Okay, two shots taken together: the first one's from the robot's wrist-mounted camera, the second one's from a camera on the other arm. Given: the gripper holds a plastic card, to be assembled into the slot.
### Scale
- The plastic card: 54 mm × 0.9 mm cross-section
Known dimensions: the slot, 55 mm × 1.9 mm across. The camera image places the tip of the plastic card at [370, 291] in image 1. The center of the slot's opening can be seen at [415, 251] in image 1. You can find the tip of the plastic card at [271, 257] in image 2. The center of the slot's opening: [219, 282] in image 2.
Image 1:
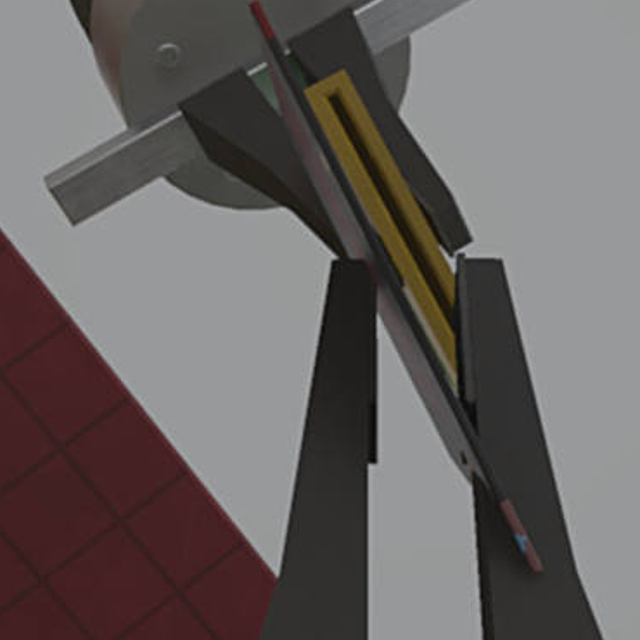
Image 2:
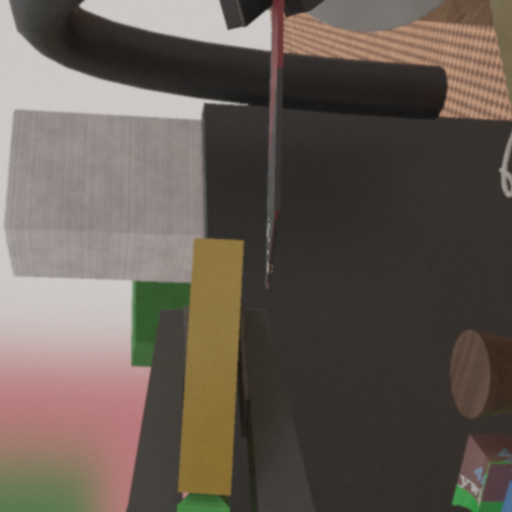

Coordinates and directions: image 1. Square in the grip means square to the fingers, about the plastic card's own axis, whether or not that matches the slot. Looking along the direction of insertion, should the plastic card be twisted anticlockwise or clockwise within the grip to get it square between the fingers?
clockwise
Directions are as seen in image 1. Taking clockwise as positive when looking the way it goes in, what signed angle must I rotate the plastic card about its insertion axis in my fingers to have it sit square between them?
26°
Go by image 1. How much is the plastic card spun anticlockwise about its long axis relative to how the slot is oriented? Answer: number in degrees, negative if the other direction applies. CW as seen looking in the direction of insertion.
-1
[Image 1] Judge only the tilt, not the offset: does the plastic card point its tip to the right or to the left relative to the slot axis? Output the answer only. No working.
Left
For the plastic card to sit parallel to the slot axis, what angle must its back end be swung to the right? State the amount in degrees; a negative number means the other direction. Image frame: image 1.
-2
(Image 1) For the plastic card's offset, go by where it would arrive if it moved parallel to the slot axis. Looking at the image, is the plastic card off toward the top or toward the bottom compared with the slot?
It's off toward the bottom of the image.
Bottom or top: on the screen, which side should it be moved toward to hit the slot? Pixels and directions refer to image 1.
top
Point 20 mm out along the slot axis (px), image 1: [420, 245]
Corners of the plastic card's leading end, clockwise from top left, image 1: [290, 139], [296, 136], [449, 443], [444, 446]
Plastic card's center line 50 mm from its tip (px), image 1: [381, 288]
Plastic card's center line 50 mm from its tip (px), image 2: [276, 7]
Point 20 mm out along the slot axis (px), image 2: [225, 175]
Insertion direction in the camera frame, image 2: [-0.06, 0.98, -0.18]
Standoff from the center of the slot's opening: 5.5 mm
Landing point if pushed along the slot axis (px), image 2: [270, 287]
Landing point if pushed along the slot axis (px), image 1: [370, 291]
